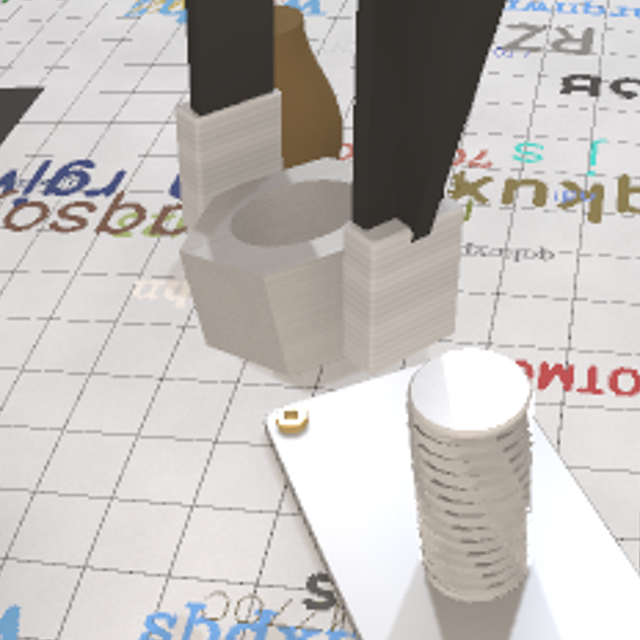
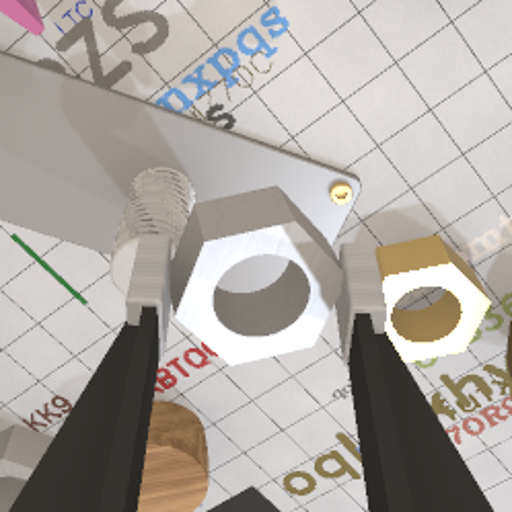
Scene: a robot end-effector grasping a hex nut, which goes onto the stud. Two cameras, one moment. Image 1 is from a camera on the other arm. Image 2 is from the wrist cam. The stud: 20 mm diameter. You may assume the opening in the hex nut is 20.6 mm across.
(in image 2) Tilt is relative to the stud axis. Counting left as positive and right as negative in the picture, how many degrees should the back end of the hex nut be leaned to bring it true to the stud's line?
10°
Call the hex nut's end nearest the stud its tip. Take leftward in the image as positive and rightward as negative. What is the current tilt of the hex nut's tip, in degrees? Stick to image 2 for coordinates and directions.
10°
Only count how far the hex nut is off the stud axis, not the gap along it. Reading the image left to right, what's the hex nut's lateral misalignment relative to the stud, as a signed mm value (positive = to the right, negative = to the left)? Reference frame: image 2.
+22 mm
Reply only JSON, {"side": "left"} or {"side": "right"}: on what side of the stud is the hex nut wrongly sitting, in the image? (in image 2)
{"side": "right"}
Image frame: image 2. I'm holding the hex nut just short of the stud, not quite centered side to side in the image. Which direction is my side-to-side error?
Rightward.
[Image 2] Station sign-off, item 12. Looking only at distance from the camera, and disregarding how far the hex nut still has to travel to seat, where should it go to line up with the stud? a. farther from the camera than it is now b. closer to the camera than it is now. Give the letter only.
a
